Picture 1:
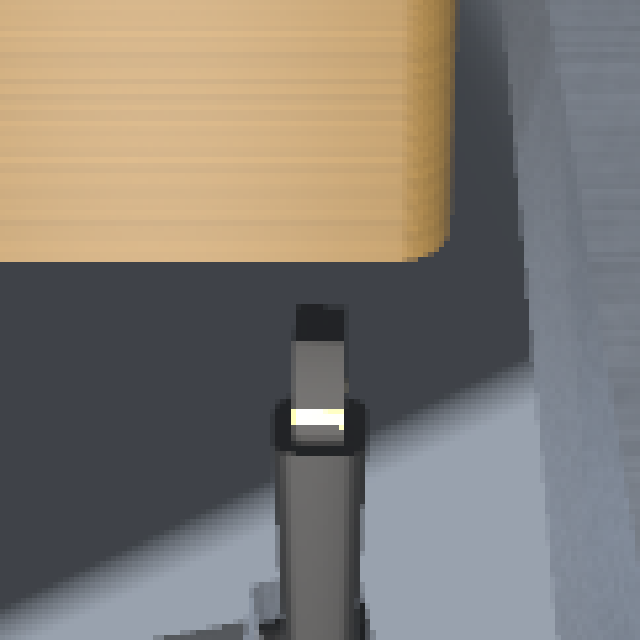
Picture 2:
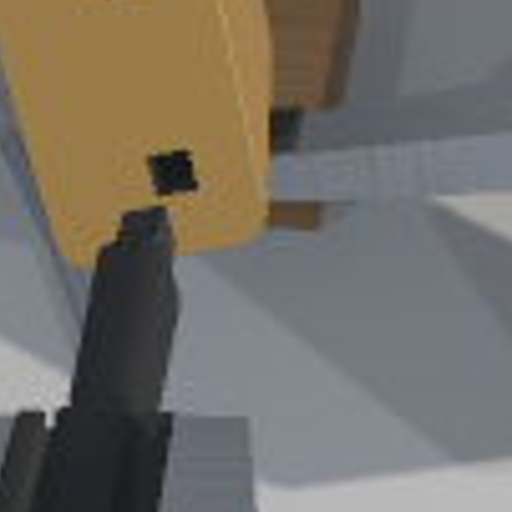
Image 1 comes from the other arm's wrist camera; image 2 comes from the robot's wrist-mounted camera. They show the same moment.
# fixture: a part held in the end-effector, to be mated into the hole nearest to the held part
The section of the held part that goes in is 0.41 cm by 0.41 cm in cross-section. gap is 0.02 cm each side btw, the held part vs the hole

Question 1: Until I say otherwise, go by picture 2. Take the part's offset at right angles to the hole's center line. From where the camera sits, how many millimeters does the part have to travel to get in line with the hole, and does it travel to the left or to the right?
1.2 mm, to the right
